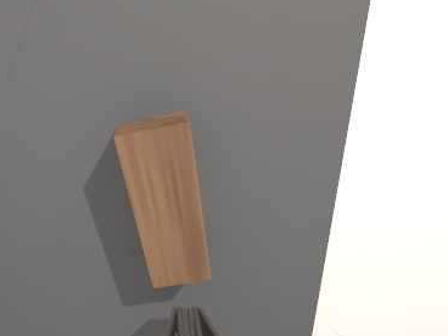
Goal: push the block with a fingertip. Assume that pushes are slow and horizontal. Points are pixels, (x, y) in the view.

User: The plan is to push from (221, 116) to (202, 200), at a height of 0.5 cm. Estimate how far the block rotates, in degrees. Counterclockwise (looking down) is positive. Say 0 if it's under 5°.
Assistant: 0
